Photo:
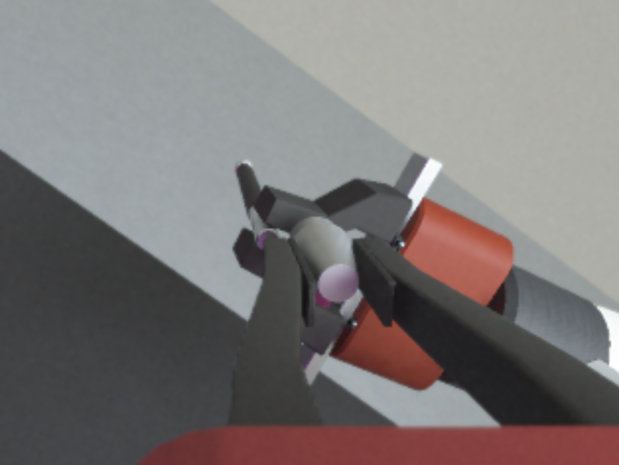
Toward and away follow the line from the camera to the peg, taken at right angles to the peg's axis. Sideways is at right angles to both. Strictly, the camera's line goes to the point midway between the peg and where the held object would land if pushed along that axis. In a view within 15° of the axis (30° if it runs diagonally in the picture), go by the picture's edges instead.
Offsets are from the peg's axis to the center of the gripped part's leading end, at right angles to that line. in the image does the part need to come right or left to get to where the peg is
left

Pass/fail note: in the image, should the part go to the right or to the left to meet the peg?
To the left
